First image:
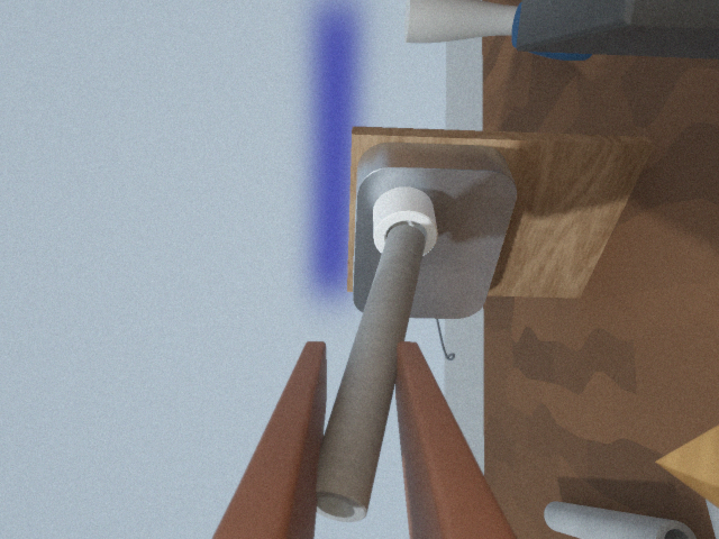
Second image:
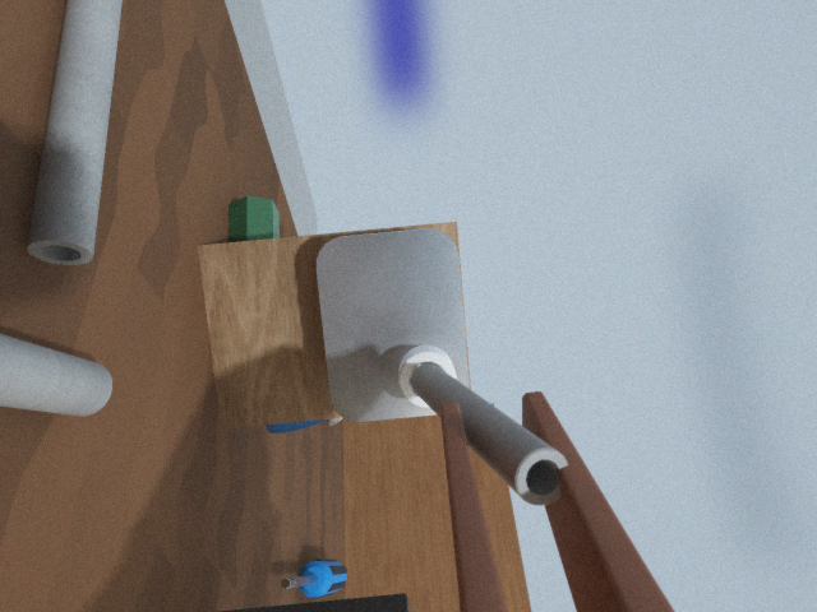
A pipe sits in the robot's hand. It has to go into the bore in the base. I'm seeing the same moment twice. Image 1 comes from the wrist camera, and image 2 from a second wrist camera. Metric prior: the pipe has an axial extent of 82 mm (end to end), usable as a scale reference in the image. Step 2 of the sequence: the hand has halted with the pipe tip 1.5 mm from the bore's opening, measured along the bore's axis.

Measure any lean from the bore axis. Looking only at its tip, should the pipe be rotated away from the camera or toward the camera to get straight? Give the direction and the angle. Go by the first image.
Toward the camera, 4.3°
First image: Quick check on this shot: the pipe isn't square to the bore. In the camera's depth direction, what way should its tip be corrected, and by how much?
Toward the camera, 4.3°
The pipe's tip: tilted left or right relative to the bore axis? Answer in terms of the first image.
right
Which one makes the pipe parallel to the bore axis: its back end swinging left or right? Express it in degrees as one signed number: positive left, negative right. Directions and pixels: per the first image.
-12.5
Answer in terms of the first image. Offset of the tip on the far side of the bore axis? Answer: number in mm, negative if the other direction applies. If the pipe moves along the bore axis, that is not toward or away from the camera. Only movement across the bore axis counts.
0.0
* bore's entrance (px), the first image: (405, 237)
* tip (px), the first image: (406, 240)
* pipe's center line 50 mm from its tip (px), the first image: (371, 370)
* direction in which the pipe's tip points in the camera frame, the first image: [0.23, -0.63, 0.74]
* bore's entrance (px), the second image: (427, 379)
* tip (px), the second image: (427, 380)
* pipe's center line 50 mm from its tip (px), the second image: (483, 427)
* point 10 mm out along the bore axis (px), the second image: (429, 386)
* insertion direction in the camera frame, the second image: [-0.01, -0.10, 1.00]
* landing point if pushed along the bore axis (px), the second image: (427, 379)
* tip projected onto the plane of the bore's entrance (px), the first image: (406, 237)
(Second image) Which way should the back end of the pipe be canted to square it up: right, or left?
It should be canted left.
